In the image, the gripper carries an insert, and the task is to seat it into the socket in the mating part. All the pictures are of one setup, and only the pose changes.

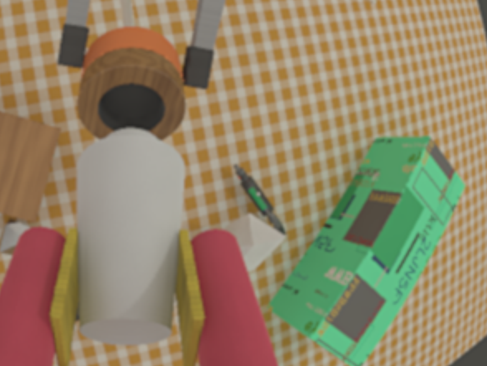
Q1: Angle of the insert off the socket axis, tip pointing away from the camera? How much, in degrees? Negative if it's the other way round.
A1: -3
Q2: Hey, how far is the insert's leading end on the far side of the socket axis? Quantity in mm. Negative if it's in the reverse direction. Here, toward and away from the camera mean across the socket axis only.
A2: +4.5
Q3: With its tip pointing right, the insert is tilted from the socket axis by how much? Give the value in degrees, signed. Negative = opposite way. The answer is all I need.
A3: +1
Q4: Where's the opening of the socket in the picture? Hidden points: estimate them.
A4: (131, 110)

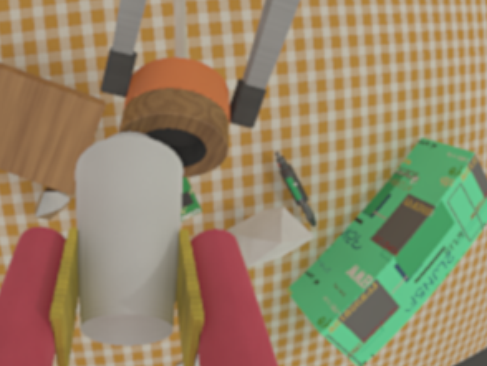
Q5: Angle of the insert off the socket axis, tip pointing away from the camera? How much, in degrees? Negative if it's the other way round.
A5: +11
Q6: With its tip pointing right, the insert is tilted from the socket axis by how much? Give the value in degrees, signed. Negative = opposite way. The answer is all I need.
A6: -8
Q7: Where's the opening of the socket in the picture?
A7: (172, 149)

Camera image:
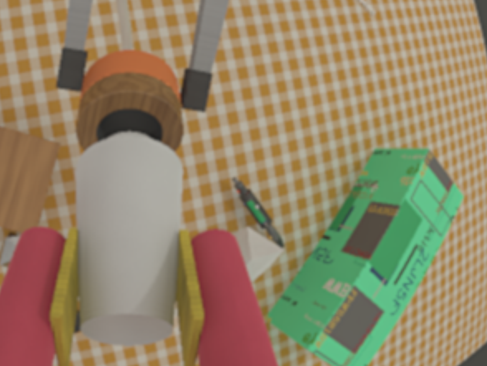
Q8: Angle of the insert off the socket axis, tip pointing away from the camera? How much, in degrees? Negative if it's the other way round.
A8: 0
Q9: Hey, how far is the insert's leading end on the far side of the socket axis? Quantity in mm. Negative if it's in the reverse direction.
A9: 0.0
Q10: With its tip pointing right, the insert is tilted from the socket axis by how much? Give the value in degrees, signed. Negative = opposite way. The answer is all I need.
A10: 0
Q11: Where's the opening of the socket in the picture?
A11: (129, 134)

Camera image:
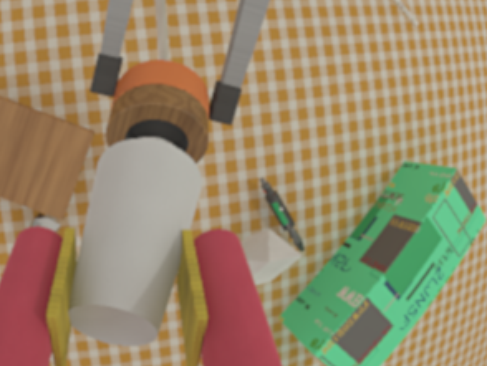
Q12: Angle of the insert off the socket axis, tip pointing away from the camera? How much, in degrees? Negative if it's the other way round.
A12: +6
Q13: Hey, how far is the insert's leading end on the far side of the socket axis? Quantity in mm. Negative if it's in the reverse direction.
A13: -4.9
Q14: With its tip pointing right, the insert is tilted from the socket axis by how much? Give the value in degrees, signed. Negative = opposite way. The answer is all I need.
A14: +4
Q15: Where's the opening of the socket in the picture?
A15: (156, 142)

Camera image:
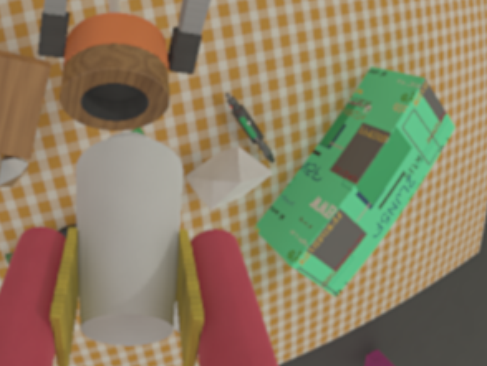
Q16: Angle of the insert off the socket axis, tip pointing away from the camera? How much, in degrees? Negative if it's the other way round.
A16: +17
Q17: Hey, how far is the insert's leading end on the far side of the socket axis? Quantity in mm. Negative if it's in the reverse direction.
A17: +5.0
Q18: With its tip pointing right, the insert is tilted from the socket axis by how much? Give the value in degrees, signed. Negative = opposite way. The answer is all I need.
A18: +1
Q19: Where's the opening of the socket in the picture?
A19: (114, 103)

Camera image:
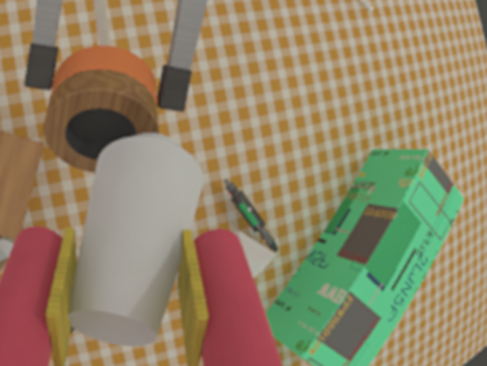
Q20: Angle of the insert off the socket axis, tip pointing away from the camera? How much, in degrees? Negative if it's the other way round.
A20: 0
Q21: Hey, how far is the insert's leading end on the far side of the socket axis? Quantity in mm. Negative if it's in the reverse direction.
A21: +6.0
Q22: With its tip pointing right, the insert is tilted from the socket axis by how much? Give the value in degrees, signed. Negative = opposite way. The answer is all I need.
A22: +11
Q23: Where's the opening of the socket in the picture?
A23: (100, 135)

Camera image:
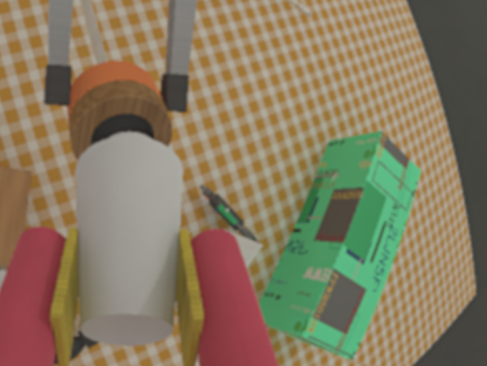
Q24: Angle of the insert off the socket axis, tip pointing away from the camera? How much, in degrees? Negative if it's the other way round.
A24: -2
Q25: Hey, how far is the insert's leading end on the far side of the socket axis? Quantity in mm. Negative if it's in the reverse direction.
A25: -4.7
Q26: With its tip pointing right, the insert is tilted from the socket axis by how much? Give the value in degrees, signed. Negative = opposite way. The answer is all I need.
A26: +11
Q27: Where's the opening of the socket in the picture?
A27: (122, 139)

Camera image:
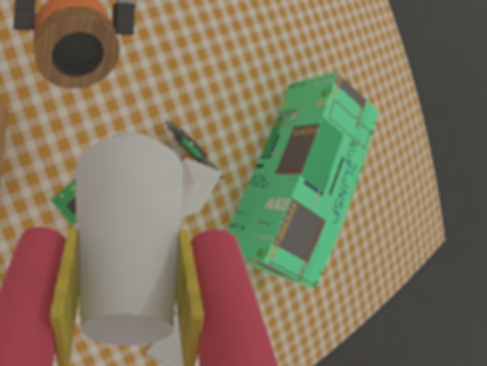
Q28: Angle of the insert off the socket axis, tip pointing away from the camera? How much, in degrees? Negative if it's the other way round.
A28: +3
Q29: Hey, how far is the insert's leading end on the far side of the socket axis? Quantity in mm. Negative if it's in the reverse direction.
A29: +1.7
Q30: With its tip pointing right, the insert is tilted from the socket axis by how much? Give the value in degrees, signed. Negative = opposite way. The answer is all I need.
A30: +13
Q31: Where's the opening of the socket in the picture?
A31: (77, 55)
